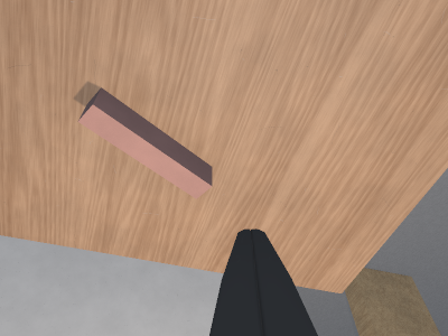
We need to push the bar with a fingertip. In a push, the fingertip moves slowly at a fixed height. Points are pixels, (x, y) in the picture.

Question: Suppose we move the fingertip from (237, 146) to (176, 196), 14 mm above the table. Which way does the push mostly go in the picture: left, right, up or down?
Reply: left

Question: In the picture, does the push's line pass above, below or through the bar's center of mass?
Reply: Below it

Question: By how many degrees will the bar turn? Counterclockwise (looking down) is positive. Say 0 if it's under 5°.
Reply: -34
